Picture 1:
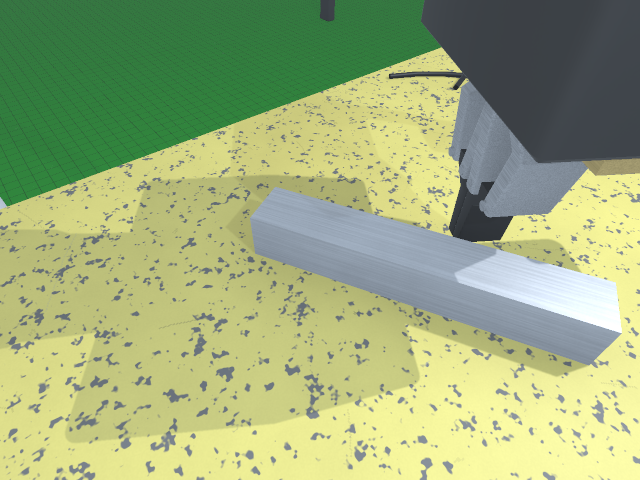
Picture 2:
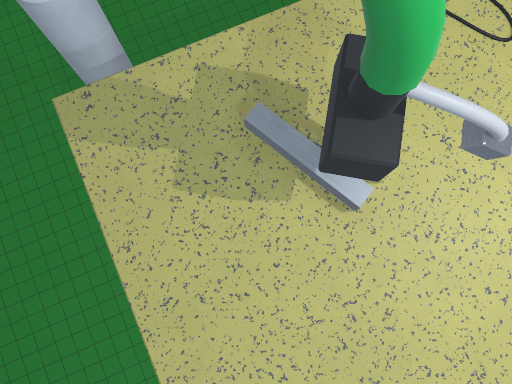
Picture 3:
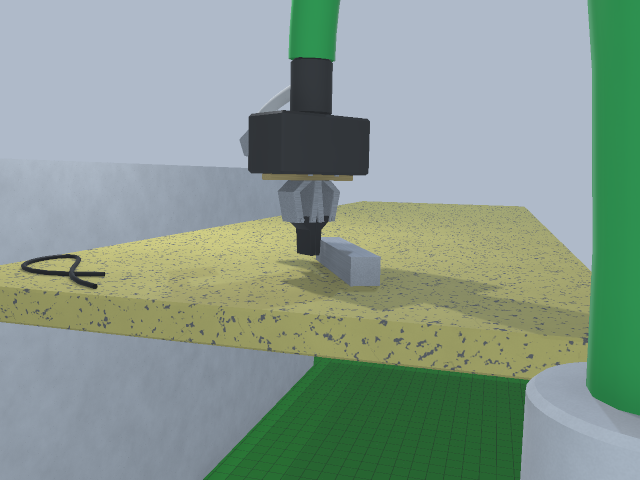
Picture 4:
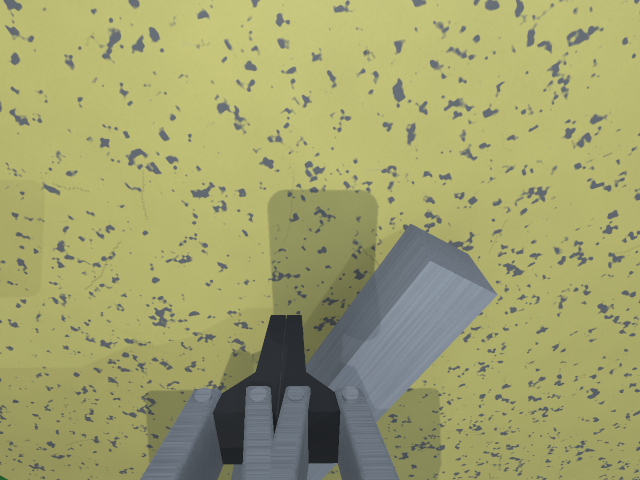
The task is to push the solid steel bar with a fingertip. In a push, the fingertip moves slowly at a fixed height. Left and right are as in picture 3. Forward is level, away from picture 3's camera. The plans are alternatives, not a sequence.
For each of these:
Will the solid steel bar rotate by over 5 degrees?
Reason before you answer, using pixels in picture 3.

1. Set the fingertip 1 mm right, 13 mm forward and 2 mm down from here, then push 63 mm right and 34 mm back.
Center of mass: [344, 258]
Path: [309, 254] to [372, 260]
Looking along the push, its line passes 9 mm left of the center of mass.
Pushing on the left turns it clockwise.
Answer: Yes

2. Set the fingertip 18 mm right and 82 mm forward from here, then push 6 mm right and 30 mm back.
Center of mass: [344, 258]
Path: [324, 245] to [329, 248]
The line of the push goes through the center of mass.
That leaves almost no lever to turn it.
Answer: No

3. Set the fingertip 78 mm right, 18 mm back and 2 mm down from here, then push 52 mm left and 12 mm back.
Center of mass: [344, 258]
Path: [385, 259] to [333, 260]
Looking along the push, its line passes 12 mm left of the center of mass.
Pushing on the left turns it clockwise.
Answer: Yes

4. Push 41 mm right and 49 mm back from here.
Center of mass: [344, 258]
Path: [308, 254] to [350, 261]
Looking along the push, its line passes 18 mm right of the center of mass.
Pushing on the right turns it counterclockwise.
Answer: Yes

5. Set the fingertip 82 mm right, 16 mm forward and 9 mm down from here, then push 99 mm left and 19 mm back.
Center of mass: [344, 258]
Path: [385, 262] to [291, 263]
Looking along the push, its line passes 22 mm right of the center of mass.
Pushing on the right turns it counterclockwise.
Answer: Yes

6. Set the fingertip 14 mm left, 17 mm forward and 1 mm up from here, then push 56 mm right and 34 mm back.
Center of mass: [344, 258]
Path: [295, 250] to [350, 256]
Looking along the push, its line passes 2 mm left of the center of mass.
The fingertip meets that side 42° from head-on, so it slides along it, and the force ends up left of the center of mass.
That turns it clockwise.
Answer: Yes
